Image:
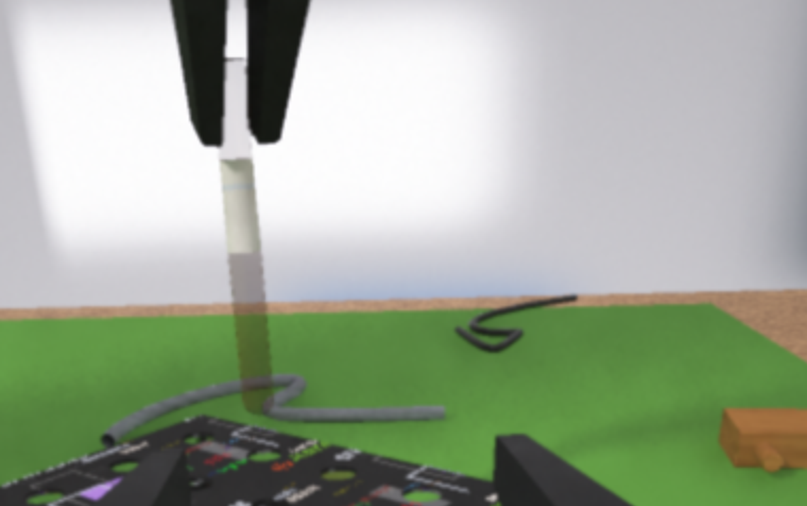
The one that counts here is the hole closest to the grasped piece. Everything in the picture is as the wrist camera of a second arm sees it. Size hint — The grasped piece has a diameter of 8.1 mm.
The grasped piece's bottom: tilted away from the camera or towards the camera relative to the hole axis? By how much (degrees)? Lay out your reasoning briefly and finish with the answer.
If it were straight, the grasped piece would be seen about 73° from end-on
It's seen about 74° from end-on
Its top leans 74 - 73 = 1° away from the camera, so its bottom points towards the camera
Answer: towards, 1°

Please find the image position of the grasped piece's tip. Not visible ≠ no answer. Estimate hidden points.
[259, 414]

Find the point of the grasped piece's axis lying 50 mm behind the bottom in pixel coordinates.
[240, 208]

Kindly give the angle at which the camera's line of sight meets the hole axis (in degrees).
70°

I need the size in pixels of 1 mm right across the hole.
3.8

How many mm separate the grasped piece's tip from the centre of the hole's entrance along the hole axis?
9.8 mm

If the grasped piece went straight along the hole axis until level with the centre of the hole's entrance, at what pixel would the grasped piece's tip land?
[262, 450]
